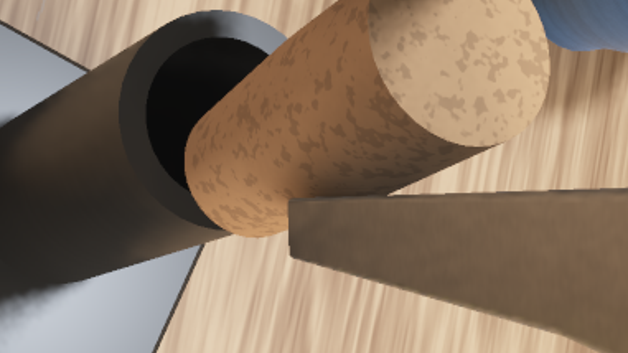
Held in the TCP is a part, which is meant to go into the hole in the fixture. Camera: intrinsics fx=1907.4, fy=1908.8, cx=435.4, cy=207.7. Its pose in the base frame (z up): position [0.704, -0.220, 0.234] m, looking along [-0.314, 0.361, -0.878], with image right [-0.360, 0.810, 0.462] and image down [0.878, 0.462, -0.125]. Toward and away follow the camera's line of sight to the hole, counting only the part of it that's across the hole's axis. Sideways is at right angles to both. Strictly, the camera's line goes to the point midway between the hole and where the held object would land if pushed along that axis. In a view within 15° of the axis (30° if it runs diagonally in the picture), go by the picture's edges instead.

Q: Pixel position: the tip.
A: (248,170)
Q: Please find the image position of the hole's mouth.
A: (226,119)
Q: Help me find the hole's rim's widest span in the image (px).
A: 169 px
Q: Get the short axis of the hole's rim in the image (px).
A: 154 px
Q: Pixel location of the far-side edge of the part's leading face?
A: (302,147)
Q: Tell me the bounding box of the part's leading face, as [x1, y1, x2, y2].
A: [184, 103, 309, 237]
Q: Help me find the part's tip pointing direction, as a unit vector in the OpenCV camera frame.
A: [-0.53, 0.25, 0.81]
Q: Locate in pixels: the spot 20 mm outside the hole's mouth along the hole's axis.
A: (308,82)
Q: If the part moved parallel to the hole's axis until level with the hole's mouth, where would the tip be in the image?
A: (232,175)
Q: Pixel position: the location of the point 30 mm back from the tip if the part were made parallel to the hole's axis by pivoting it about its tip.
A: (385,118)
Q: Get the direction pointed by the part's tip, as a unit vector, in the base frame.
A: [0.16, -0.02, -0.99]
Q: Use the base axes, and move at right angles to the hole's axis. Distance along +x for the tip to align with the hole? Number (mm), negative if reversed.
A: -4.7
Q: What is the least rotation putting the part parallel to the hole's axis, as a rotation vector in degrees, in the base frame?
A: [1, 9, 0]
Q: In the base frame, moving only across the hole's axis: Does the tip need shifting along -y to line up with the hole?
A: yes
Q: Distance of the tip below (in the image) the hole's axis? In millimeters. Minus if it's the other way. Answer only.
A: 5.3
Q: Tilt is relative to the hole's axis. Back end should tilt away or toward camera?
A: toward
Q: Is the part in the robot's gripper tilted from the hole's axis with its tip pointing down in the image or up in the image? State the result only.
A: down
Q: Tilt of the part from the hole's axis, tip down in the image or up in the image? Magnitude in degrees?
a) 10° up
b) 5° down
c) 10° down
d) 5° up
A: b
